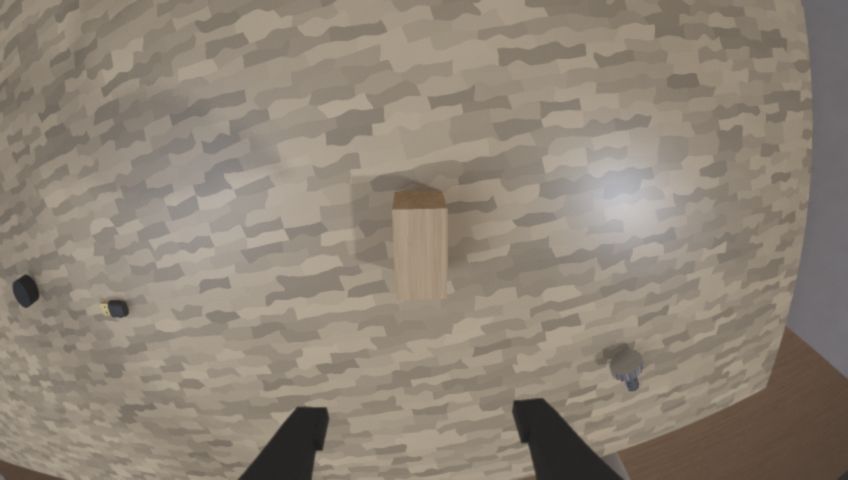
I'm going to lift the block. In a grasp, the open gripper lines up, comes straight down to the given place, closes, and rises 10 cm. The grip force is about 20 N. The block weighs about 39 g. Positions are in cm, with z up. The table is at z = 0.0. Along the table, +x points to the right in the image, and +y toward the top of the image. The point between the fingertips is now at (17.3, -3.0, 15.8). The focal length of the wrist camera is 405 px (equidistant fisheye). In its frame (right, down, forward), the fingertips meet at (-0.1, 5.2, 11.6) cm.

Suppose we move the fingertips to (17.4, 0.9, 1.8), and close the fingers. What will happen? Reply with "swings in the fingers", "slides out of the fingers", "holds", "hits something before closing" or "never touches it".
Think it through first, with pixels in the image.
Open fingertips: (366, 183) and (464, 180)
Their height above the table: 1.8 cm
Way in: clear.
Between the pads: nothing. They close 0.7 cm to the side of it.
Answer: never touches it
